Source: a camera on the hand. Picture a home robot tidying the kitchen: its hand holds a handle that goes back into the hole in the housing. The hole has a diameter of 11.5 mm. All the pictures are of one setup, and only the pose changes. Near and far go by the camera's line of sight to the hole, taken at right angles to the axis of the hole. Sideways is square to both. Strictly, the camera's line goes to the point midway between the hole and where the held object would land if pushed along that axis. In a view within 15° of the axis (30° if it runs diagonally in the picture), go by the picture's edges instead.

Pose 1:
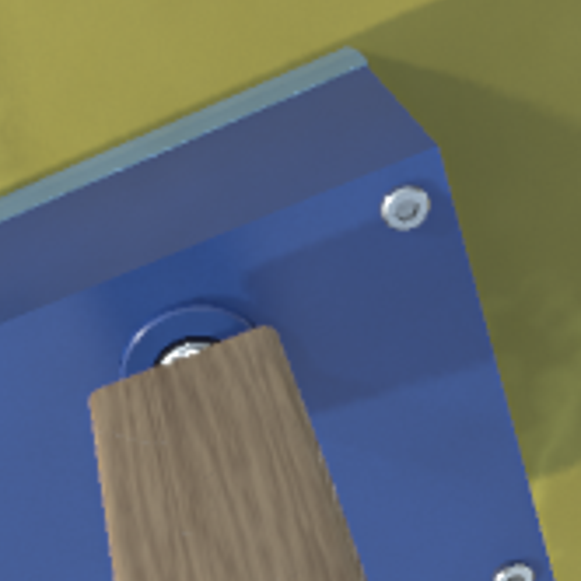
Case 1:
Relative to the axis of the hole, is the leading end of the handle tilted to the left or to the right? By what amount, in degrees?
0 degrees
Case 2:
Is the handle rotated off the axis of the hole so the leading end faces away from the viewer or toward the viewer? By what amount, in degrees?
0 degrees
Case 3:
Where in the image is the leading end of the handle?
(195, 375)

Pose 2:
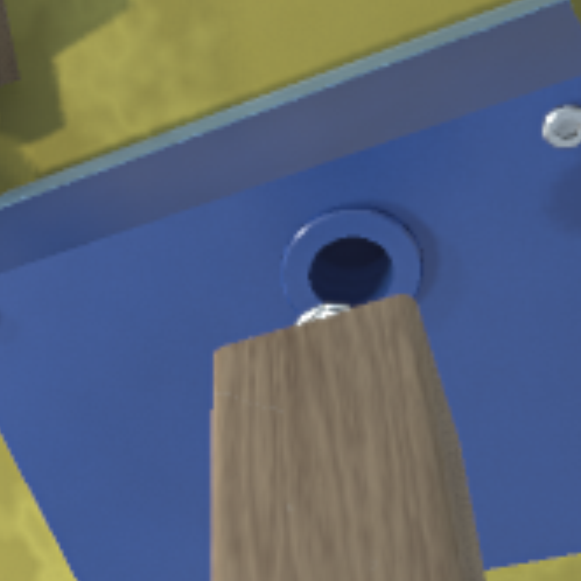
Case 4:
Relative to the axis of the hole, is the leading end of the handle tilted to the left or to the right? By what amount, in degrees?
4 degrees left
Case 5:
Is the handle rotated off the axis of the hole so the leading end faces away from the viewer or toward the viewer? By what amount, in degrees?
3 degrees toward
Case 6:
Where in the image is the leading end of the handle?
(330, 336)

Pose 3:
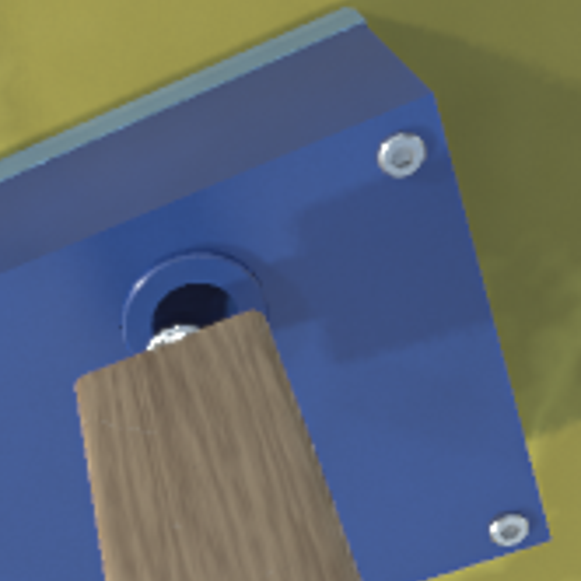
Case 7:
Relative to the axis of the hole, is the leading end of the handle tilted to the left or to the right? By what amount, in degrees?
1 degree left
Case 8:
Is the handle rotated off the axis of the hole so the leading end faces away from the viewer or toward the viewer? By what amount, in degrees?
2 degrees toward
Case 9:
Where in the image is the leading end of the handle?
(181, 358)

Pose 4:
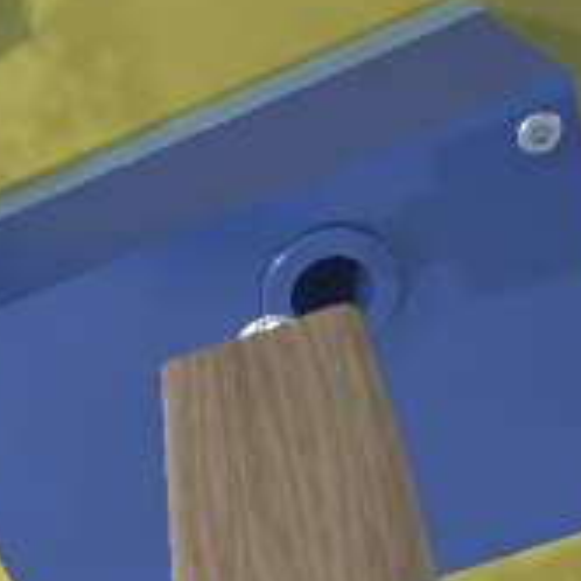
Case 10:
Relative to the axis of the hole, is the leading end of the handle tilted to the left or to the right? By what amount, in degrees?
6 degrees right
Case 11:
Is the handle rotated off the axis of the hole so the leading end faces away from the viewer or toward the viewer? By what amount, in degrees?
0 degrees
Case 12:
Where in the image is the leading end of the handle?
(274, 348)

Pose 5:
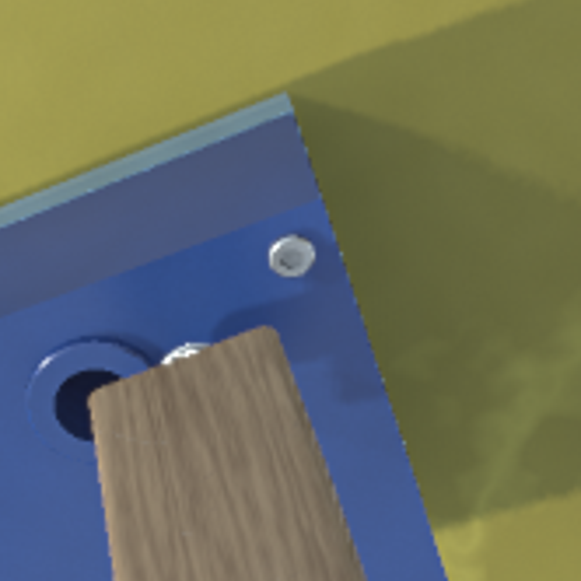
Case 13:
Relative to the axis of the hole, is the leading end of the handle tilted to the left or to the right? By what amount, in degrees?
5 degrees left
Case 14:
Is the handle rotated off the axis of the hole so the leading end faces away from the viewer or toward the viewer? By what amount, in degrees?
1 degree toward
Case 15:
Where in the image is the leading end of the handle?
(195, 375)

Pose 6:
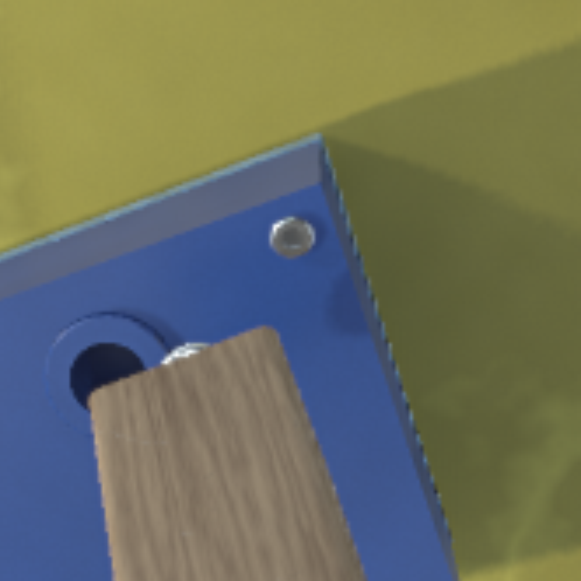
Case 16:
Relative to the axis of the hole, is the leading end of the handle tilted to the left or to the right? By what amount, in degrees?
14 degrees left
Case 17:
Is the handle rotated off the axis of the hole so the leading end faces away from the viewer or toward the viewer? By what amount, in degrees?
6 degrees toward
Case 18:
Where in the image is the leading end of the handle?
(195, 375)

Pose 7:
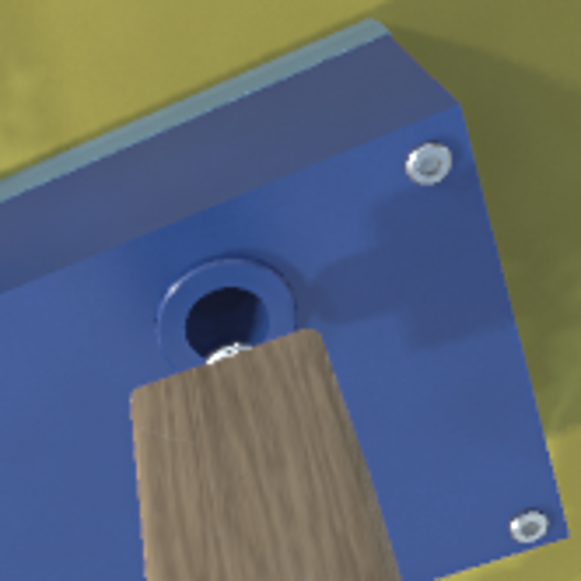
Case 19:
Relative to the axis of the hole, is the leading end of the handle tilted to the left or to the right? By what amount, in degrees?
3 degrees right
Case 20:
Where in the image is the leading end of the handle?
(238, 376)
